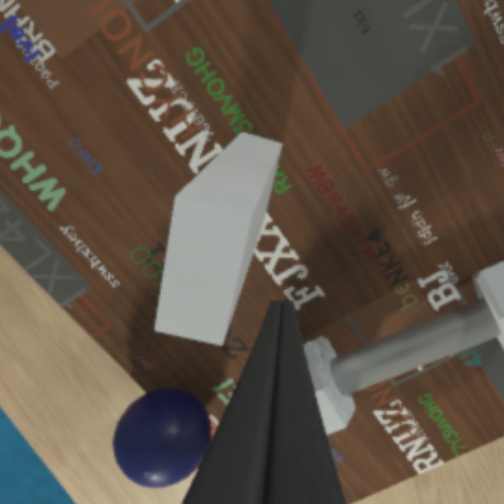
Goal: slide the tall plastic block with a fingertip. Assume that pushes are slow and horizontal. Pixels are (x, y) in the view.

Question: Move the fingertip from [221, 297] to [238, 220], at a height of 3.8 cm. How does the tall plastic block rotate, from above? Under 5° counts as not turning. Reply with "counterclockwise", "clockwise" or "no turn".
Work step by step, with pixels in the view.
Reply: In the view, it goes mostly up.
The center of mass is at [234, 213]. Projected to the push's height, it's at [243, 197].
The push's line passes through the center of mass.
Pushing up, through the center of mass, slides it with almost no turn.
Answer: no turn
